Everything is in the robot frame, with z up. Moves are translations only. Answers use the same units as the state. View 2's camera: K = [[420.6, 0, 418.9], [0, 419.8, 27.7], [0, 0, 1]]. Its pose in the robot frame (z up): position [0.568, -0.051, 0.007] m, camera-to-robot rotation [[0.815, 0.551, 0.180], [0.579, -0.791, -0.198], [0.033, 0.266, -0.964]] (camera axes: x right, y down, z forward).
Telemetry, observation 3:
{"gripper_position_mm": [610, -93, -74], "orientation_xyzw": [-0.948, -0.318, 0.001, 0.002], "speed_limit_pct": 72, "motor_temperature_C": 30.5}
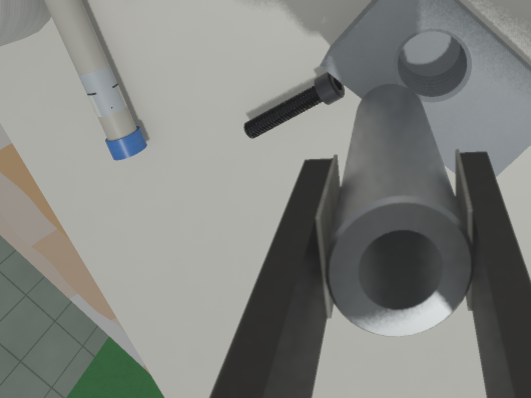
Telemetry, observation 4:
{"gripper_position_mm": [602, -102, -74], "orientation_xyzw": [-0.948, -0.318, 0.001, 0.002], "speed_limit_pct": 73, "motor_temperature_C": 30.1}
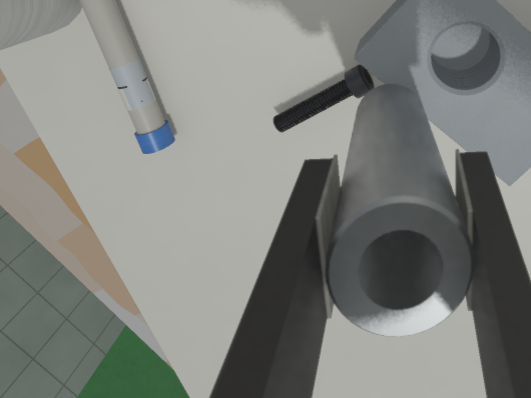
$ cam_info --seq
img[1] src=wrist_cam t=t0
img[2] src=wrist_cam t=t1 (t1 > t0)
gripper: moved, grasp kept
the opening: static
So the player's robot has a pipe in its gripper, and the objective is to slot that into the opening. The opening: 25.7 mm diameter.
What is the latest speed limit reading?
73%

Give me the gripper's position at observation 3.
[610, -93, -74]
